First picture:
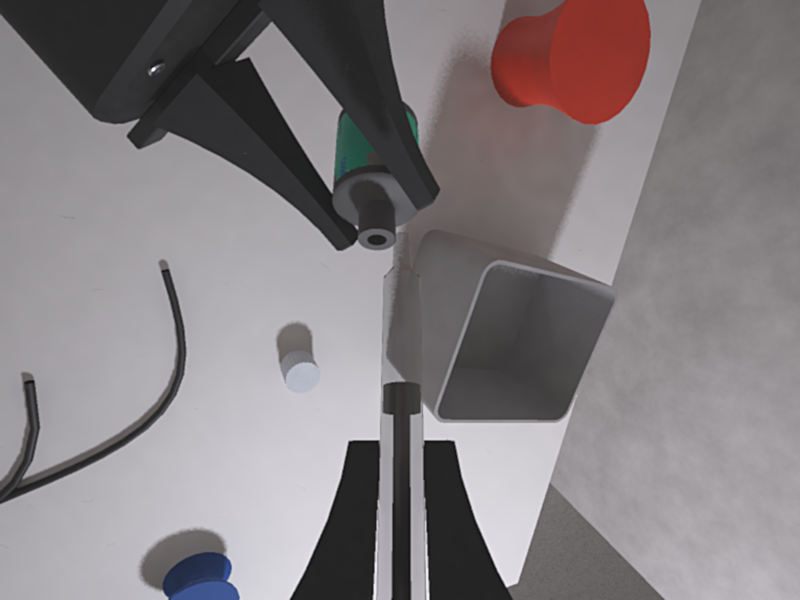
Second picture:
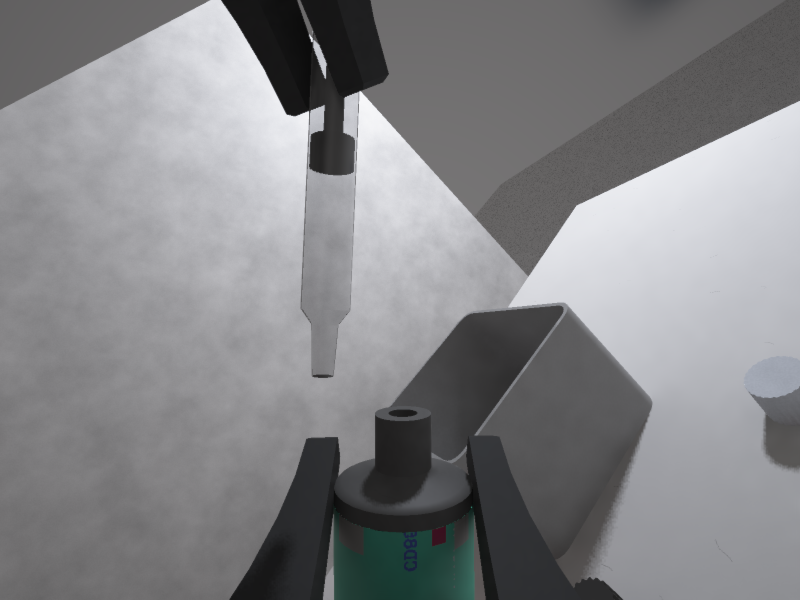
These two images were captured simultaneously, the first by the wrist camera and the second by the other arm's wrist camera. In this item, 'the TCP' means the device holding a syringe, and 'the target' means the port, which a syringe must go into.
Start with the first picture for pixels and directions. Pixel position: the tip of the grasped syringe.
(402, 236)
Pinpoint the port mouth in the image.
(376, 240)
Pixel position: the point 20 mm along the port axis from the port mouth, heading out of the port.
(376, 297)
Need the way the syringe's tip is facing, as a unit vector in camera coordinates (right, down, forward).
[0.00, -0.91, 0.42]
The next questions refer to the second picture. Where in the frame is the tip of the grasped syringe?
(322, 376)
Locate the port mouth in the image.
(402, 413)
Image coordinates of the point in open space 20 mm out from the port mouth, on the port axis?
(402, 317)
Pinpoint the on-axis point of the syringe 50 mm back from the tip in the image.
(333, 123)
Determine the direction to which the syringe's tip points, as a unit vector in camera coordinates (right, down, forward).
[-0.04, 1.00, -0.03]
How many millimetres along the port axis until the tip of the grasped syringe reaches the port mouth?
9 mm
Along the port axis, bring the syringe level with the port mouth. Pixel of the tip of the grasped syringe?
(322, 422)
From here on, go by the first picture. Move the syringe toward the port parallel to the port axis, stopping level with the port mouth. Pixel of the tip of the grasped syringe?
(401, 209)
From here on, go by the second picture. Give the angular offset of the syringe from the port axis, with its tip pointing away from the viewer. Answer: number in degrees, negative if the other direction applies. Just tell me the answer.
-1
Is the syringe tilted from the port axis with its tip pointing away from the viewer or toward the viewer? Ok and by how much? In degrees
Toward, 1°
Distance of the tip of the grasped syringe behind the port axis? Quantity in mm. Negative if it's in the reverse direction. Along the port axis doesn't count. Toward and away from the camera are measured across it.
-5
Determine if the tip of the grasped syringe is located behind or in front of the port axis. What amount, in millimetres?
In front, 5 mm
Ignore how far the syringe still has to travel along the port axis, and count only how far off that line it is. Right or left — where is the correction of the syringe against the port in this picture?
Right
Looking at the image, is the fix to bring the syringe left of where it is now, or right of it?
The fix is to bring it right.
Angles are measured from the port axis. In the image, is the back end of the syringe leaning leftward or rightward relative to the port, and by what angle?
Rightward, 3°
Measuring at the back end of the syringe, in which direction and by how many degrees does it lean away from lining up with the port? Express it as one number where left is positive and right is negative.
-3°
